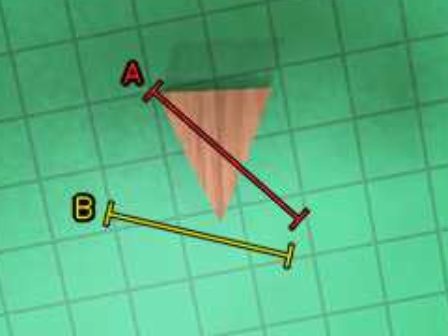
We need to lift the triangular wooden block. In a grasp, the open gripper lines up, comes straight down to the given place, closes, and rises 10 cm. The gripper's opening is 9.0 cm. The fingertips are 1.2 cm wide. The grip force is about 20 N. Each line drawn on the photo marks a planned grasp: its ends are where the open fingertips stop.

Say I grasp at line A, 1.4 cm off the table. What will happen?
It's held firmly, and lifts cleanly.
